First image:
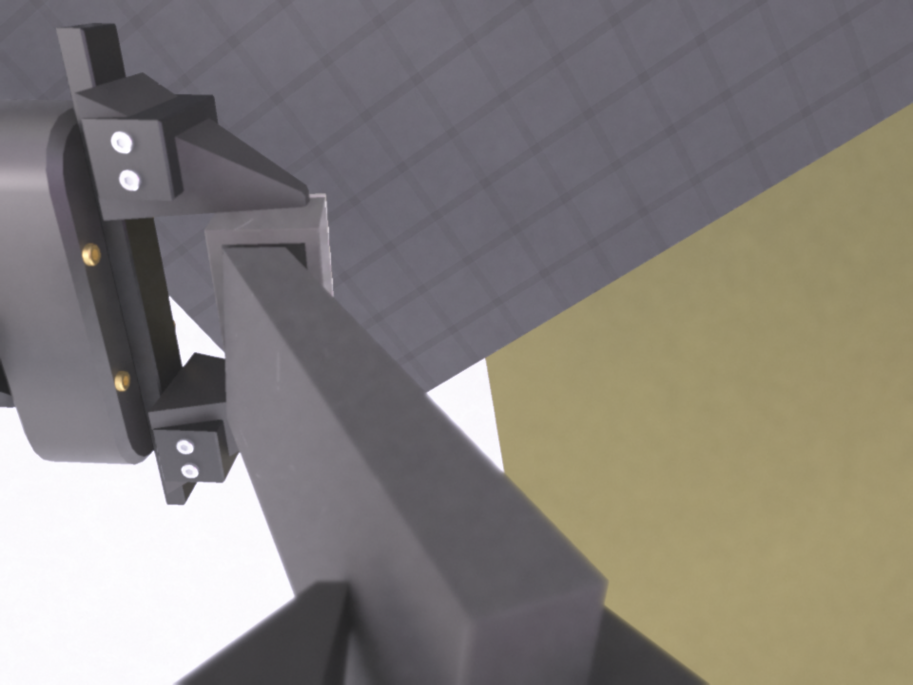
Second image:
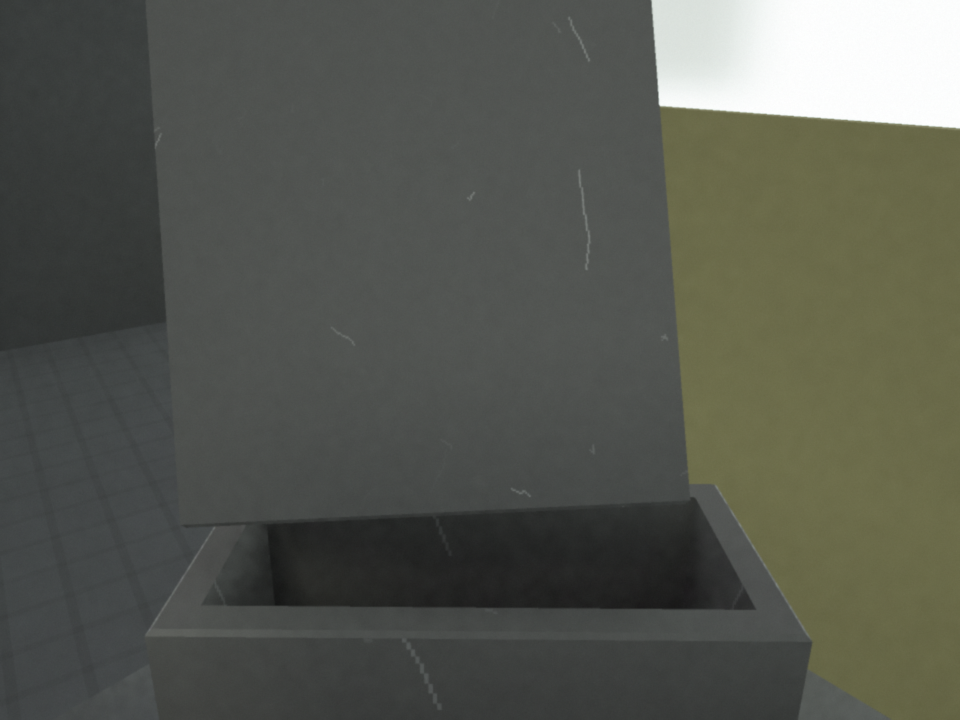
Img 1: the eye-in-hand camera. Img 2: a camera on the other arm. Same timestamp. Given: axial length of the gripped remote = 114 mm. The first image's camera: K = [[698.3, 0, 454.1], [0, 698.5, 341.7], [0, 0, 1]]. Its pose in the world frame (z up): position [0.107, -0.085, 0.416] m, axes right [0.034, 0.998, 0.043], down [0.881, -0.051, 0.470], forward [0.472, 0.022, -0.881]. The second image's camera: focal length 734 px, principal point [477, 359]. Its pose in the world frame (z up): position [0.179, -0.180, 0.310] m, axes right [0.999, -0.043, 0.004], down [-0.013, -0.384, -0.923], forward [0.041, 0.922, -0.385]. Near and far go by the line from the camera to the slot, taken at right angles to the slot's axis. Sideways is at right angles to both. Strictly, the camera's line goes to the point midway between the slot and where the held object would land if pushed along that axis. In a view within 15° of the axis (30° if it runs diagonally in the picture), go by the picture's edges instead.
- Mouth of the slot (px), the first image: [274, 334]
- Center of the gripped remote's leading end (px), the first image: [254, 334]
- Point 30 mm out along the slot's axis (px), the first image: [255, 404]
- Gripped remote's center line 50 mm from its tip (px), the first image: [316, 439]
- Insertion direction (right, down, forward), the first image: [-0.10, -0.47, 0.88]
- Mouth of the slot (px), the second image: [478, 544]
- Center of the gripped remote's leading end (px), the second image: [439, 501]
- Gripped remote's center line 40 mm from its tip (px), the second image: [406, 38]
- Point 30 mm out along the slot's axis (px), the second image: [481, 217]
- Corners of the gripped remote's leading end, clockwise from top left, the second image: [180, 528], [251, 499], [668, 477], [690, 504]
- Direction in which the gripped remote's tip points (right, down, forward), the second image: [0.07, 1.00, -0.02]
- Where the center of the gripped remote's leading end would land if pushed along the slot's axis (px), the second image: [440, 564]
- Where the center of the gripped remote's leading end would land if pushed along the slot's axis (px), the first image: [258, 321]

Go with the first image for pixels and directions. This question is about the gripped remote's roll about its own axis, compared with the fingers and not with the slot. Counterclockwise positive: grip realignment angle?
+5°

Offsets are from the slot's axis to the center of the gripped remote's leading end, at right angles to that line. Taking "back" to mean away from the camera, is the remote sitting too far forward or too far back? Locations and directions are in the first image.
too far forward

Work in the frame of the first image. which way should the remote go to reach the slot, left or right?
right

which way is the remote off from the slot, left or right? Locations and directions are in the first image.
left

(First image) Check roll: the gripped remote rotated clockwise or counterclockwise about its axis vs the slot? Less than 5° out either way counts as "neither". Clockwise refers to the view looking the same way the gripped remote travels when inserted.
Clockwise

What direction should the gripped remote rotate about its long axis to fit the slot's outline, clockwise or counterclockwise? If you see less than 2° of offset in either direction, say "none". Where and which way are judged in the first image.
Counterclockwise

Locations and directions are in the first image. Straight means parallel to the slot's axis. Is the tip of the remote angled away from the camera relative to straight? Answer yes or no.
yes

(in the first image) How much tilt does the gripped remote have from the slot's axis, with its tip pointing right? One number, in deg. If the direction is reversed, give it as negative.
-17
